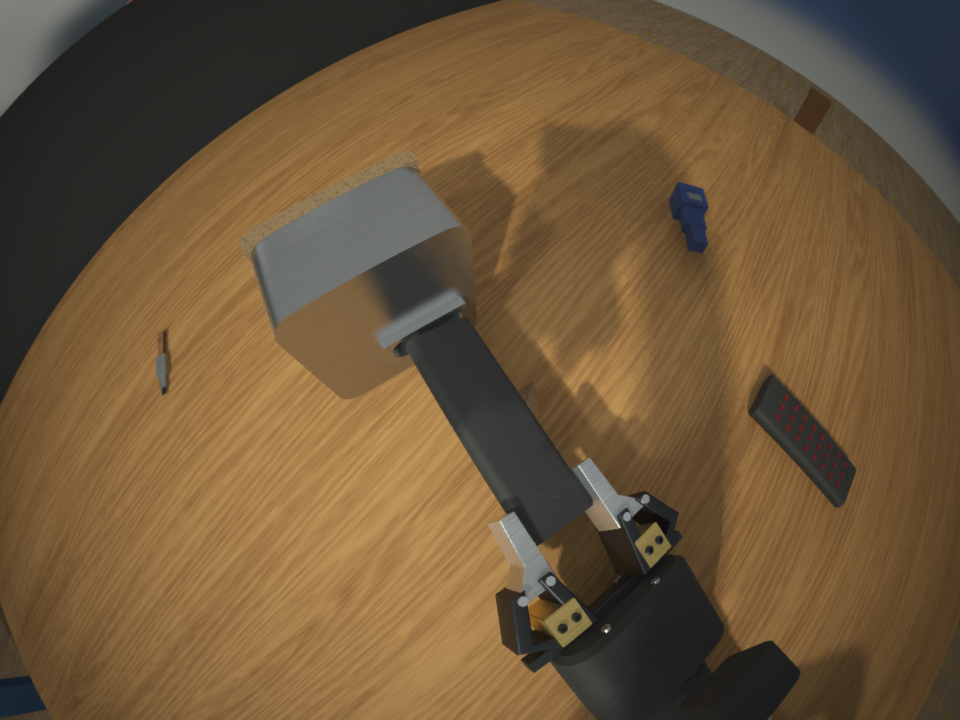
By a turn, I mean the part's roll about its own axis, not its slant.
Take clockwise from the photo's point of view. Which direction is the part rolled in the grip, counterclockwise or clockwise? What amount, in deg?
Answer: 0°
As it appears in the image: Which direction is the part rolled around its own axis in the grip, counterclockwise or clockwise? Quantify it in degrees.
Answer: 0°
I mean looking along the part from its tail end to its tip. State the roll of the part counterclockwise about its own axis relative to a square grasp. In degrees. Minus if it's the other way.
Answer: 0
